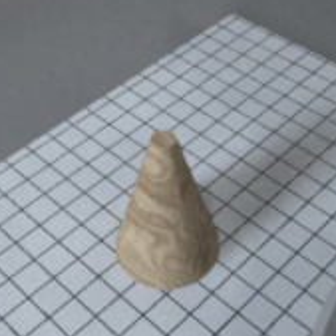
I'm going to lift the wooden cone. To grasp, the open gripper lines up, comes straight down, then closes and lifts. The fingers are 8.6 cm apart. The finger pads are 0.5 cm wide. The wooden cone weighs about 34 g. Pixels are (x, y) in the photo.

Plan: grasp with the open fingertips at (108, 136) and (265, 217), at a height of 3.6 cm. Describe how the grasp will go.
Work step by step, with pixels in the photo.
Way in: clear.
The fingers overlap it by 1.1 cm from their tips.
They meet a corner or a slope.
That's too steep for friction to hold.
Answer: It slips out as the fingers close.
